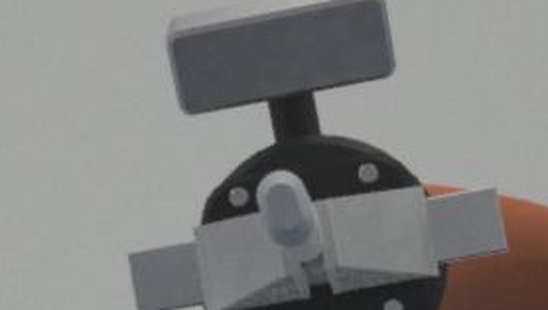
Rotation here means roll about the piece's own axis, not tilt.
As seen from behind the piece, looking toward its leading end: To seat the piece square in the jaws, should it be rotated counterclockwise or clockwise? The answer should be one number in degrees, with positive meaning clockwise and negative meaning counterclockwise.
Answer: -7

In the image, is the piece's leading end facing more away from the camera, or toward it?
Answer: toward

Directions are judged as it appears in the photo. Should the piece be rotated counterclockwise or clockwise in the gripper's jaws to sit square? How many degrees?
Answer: 7 degrees clockwise

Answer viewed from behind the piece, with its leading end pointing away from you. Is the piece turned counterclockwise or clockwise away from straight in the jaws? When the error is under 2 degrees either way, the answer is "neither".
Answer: clockwise

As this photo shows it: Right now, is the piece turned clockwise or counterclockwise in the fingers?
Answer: counterclockwise
